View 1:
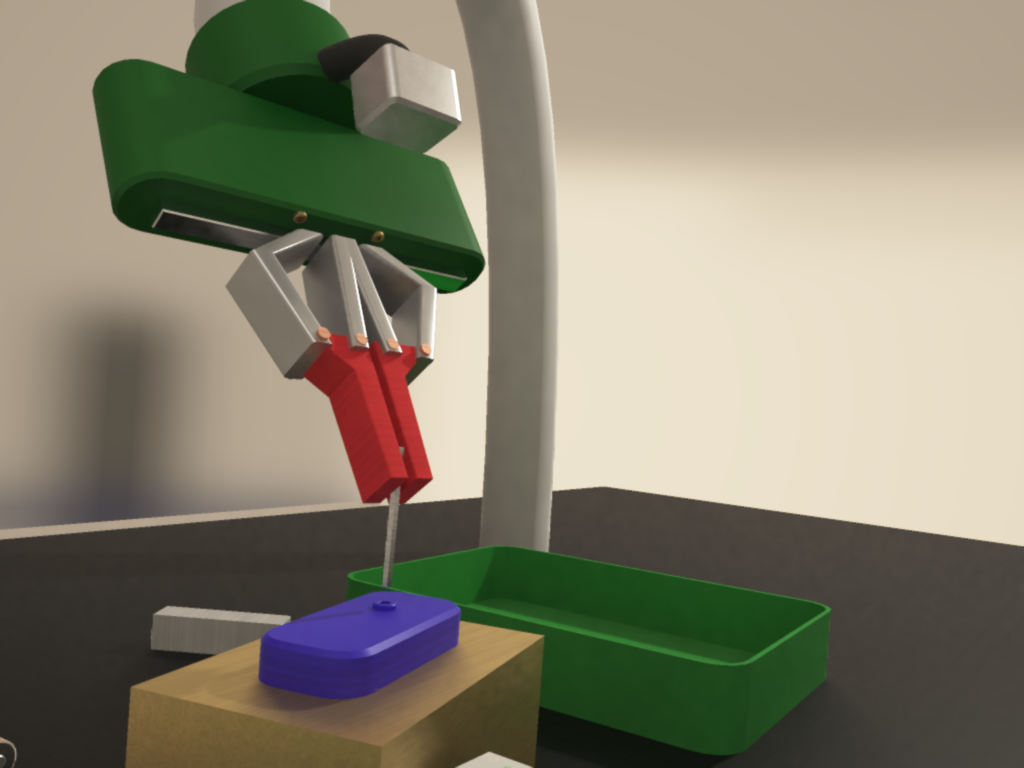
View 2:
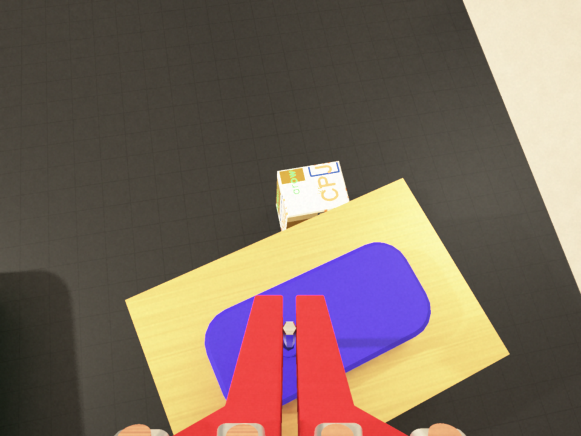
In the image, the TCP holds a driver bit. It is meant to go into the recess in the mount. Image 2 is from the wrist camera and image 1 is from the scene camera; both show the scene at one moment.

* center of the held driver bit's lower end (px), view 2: (289,342)
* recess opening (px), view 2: (288,344)
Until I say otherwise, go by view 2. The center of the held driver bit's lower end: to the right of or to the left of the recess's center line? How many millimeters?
0 mm
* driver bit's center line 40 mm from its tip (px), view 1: (397,465)
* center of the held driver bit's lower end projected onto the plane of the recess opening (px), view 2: (288,343)
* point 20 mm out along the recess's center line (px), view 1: (389,542)
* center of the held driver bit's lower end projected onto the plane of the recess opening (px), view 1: (385,602)
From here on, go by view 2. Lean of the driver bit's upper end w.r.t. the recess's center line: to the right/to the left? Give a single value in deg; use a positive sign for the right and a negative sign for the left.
-2
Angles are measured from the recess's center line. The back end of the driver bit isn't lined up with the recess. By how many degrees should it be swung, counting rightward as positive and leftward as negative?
+2°
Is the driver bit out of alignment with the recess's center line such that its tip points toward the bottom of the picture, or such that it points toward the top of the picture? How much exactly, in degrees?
up, 1°
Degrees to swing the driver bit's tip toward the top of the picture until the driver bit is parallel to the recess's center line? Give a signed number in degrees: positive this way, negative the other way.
-1
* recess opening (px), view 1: (384,602)
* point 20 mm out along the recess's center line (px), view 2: (291,338)
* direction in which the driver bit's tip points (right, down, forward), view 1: [-0.09, 1.00, -0.03]
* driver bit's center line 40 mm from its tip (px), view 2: (289,330)
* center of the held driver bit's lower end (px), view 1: (386,586)
